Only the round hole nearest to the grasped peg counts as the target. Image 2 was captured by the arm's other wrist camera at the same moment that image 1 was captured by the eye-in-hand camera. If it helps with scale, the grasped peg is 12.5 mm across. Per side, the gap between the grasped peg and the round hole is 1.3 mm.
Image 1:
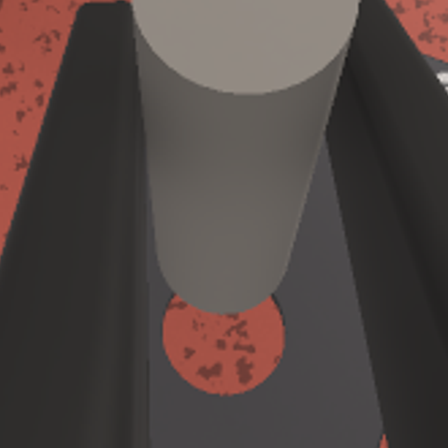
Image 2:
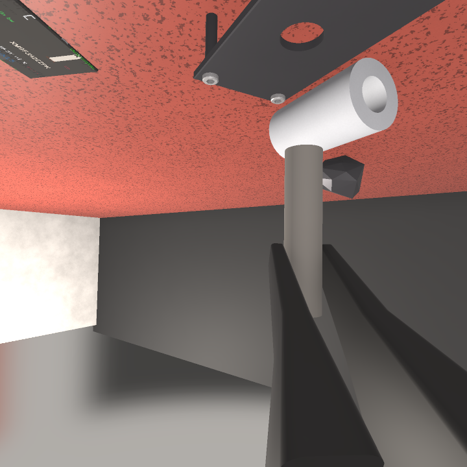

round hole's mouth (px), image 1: (223, 328)
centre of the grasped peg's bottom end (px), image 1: (222, 245)
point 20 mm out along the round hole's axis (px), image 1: (228, 291)
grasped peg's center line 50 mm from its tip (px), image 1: (242, 18)
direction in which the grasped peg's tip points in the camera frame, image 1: [0.03, 0.49, 0.87]
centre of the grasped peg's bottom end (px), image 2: (303, 150)
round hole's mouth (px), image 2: (301, 37)
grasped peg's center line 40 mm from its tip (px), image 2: (302, 270)
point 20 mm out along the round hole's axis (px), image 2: (301, 95)
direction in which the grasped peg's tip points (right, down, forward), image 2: [0.02, -1.00, 0.04]
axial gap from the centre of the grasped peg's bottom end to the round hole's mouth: 38.6 mm
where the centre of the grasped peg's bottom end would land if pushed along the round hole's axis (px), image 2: (304, 37)
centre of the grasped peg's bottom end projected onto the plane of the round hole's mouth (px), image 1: (215, 329)

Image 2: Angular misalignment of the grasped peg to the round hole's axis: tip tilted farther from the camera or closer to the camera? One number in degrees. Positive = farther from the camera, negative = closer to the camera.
0

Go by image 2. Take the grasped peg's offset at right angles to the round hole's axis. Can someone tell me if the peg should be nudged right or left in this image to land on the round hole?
It should be nudged left.

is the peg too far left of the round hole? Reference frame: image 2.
no

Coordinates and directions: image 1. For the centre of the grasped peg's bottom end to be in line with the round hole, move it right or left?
right

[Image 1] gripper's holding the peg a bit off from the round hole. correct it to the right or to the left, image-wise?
to the right

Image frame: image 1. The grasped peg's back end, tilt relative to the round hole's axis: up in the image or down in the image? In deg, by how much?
0°

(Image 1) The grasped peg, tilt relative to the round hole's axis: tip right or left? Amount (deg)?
0°

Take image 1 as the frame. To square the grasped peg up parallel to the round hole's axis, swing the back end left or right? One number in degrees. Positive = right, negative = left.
0
